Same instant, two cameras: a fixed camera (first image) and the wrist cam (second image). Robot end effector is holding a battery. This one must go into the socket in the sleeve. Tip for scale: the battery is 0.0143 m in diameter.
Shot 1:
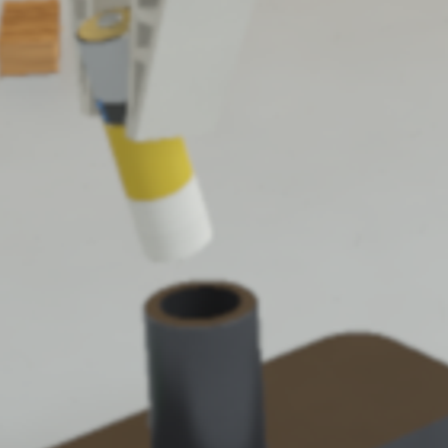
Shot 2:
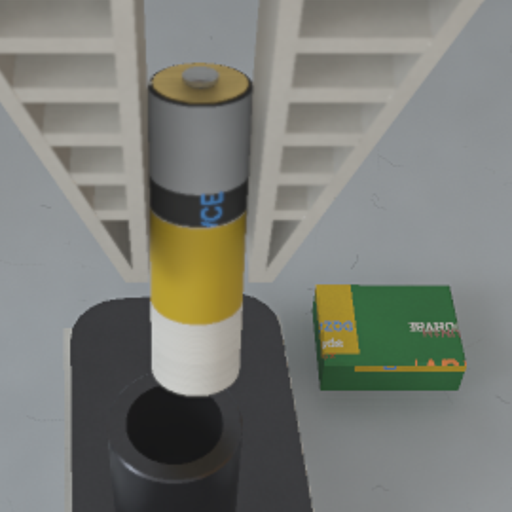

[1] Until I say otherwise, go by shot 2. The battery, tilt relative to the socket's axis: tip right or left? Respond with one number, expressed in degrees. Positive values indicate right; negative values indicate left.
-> -0.3
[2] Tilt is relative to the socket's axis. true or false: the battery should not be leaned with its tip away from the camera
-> false
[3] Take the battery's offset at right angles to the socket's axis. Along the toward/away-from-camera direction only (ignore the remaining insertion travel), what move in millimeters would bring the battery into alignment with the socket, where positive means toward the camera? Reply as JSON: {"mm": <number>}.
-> {"mm": 2}
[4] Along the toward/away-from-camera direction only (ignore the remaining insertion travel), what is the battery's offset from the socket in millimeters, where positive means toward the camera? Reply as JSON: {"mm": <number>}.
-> {"mm": -2}
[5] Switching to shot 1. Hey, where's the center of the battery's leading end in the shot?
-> (177, 243)
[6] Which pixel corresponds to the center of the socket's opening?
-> (200, 302)
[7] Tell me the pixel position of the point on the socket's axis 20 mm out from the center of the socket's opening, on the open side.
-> (195, 208)
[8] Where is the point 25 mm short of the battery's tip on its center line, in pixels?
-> (144, 135)
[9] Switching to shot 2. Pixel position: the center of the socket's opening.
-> (174, 422)
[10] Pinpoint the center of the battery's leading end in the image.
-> (195, 369)
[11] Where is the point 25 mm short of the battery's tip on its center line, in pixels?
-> (197, 239)
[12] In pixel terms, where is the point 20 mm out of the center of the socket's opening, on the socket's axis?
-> (173, 351)
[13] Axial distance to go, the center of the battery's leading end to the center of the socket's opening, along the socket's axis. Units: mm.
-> 12 mm
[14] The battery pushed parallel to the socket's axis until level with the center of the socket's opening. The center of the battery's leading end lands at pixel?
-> (194, 411)
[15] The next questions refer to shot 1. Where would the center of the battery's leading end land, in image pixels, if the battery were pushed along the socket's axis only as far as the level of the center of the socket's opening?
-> (180, 300)
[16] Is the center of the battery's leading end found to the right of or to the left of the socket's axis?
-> Left
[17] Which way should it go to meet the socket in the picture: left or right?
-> Right
